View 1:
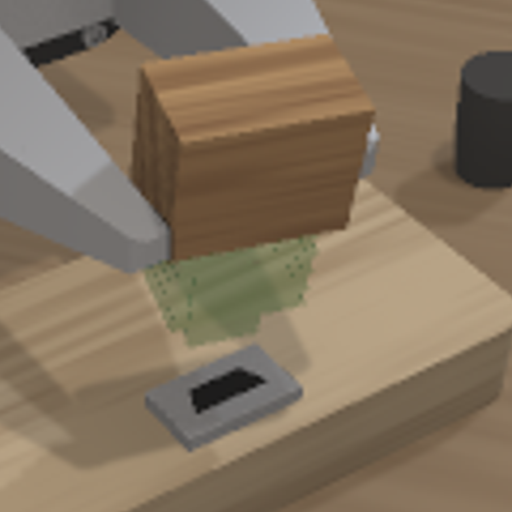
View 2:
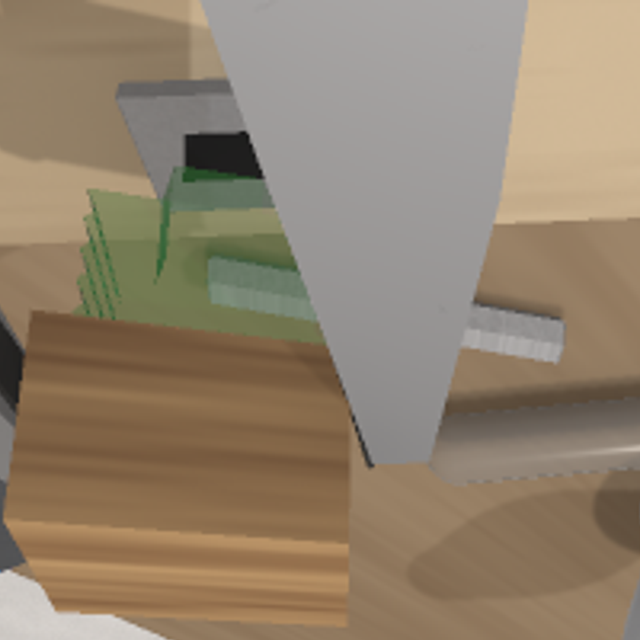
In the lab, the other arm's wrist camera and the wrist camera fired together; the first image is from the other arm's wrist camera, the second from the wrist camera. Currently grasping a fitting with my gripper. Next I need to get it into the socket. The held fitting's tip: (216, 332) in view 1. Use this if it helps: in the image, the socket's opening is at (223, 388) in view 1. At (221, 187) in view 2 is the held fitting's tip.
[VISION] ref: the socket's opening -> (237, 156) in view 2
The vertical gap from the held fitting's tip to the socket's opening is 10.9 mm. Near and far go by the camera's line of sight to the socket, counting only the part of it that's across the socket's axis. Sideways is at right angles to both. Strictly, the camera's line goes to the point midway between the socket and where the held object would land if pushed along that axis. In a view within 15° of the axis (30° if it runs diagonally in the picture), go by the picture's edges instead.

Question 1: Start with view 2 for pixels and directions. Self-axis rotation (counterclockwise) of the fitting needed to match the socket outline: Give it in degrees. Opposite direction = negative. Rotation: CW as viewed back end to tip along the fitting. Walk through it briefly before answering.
Across its tip, its midline runs from (166, 178) to (275, 195)
Matched to the socket, that would run from (169, 189) to (273, 185)
So it's rolled about 14° clockwise
Answer: 14
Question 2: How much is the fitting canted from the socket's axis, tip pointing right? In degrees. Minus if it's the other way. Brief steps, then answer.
Tip at (221, 187)
50 mm back along its center line: (198, 547)
If it were straight, that would be at (169, 509)
The difference has a component of 35.2 px right
At about 10.62 px/mm, that's 35.2 / 10.62 = 3.3 mm
Its back end leans asin(3.3 / 50) = 4° that way, so its tip points left
Answer: -4
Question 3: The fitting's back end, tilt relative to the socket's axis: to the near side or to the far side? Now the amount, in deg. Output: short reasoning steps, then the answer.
Tip at (221, 187)
50 mm back along its center line: (198, 547)
If it were straight, that would be at (169, 509)
The difference has a component of 33.6 px to the far side
At about 5.93 px/mm, that's 33.6 / 5.93 = 5.7 mm
Its back end leans asin(5.7 / 50) = 7° that way, so its tip points to the near side
Answer: far side, 7°
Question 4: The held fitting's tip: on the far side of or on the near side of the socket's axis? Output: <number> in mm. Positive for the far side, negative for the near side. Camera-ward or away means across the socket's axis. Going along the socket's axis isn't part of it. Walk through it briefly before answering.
View 2: tip at (221, 187), socket at (237, 156)
View 1: tip at (216, 332), socket at (223, 388)
Let g be the gap along the axis, d the offset away from view 2's camera, and s the offset to the right in view 2
s ≈ -1.2 mm
In view 2 it looks 3.8 mm out along the axis: 0.57 g + 0.82 d + 0.01 s = 3.8
In view 1 it looks 9.8 mm out along the axis: 0.74 g - 0.67 d + 0.12 s = 9.8
Solving: g = 10.8 mm, d = -2.9 mm
Answer: -2.9
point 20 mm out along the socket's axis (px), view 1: (227, 302)
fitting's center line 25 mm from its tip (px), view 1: (233, 228)
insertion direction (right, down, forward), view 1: [0.01, 0.65, 0.76]
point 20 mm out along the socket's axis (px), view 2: (220, 261)
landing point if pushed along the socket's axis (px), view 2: (230, 131)
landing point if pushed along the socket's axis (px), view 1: (214, 378)
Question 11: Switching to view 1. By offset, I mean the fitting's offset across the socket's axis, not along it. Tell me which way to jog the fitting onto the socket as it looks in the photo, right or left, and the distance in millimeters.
Right, 1.7 millimeters
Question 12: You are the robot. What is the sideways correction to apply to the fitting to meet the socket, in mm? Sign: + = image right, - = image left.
+1.7 mm
